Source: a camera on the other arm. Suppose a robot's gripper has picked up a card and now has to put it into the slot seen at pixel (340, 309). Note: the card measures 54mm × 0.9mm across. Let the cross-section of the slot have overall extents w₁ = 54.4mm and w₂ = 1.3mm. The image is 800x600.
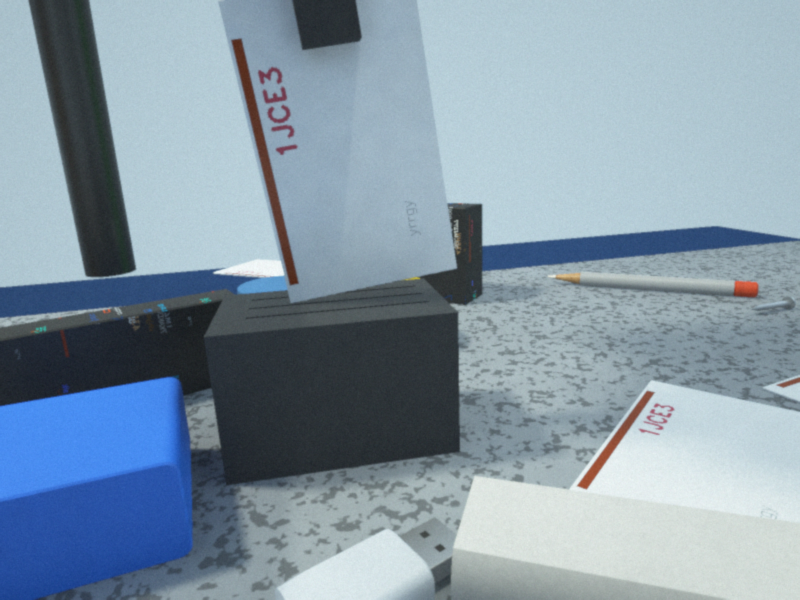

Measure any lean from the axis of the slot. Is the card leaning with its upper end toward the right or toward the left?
Its upper end is leaning toward the left.
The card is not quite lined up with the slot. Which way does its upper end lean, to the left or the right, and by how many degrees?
To the left, 8°
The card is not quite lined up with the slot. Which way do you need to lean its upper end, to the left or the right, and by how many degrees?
To the right, 8°
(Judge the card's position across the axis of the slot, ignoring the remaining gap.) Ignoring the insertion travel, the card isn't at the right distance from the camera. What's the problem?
It's too far from the camera.
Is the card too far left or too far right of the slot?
right
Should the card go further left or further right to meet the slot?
left
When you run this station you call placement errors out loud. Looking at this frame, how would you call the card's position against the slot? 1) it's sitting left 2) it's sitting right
2
